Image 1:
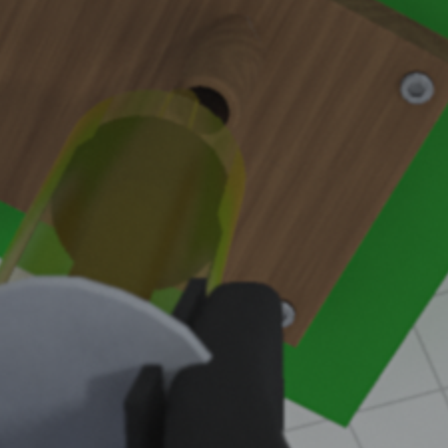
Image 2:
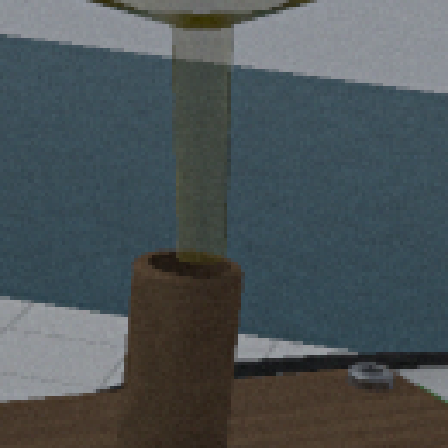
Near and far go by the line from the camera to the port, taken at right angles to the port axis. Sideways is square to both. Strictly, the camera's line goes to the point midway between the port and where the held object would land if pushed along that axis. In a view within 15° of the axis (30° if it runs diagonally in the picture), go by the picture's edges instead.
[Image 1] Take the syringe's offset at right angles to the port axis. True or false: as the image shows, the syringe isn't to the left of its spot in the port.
False
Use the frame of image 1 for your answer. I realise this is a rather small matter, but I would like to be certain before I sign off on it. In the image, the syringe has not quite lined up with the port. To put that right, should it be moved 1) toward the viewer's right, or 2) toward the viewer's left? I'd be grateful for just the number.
1
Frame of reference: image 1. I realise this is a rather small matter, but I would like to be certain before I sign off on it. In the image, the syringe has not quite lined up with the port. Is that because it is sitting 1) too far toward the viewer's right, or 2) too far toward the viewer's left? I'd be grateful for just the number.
2
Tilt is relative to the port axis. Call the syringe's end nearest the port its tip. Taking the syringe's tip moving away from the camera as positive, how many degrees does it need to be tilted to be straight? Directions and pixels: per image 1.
-5°
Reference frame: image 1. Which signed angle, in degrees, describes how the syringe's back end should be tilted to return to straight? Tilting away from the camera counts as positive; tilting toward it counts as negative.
+5°
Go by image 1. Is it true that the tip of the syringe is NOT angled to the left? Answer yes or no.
no
